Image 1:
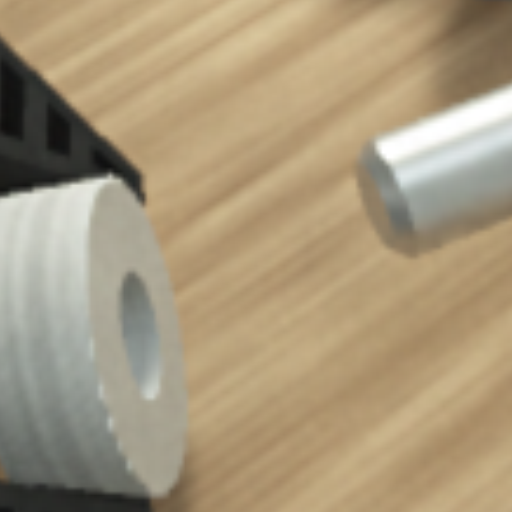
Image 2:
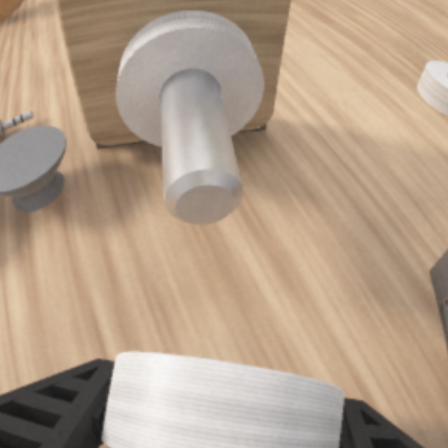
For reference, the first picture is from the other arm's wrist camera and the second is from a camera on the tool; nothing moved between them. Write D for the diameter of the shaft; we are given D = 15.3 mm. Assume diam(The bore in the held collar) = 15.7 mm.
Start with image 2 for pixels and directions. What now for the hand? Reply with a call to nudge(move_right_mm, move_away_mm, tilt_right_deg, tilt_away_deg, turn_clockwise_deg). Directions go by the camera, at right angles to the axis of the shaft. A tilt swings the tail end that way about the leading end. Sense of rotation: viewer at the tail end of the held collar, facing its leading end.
nudge(0.8, -8.4, 19, -9, 0)
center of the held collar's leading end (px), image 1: (141, 334)
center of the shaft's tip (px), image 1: (374, 205)
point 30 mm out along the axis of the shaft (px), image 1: (137, 299)
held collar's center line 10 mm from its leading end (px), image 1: (62, 348)
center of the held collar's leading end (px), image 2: (229, 378)
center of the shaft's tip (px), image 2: (205, 206)
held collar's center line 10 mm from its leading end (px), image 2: (221, 437)
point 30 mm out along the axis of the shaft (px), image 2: (231, 358)
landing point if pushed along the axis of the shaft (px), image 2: (205, 233)
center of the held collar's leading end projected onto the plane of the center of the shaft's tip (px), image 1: (374, 240)
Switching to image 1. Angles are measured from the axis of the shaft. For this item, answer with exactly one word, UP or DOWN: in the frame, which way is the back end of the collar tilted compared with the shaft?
UP
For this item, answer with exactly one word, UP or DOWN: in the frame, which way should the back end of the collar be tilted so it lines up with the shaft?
DOWN
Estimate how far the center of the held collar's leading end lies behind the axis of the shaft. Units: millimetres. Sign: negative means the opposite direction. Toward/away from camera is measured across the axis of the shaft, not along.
7
